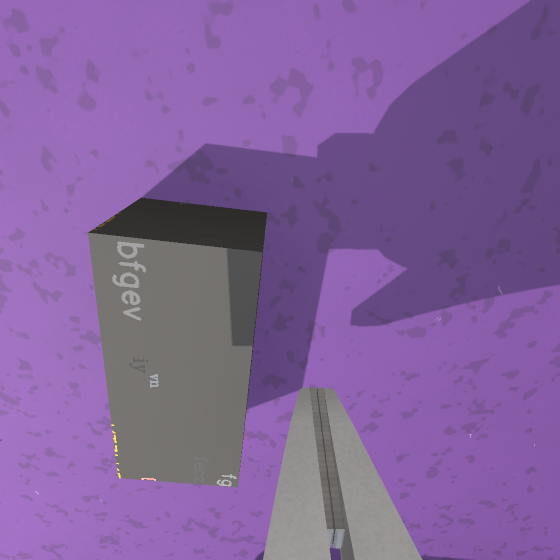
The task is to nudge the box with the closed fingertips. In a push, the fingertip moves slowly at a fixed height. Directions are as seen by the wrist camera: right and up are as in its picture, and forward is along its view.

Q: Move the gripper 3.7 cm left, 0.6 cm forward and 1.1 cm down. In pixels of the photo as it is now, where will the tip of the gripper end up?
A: (178, 429)

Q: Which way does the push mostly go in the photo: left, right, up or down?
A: left

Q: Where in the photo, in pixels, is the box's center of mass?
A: (191, 347)

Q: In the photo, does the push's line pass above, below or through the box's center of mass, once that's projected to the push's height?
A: Below it

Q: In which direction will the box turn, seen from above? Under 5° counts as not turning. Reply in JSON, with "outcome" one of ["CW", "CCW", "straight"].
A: {"outcome": "CW"}
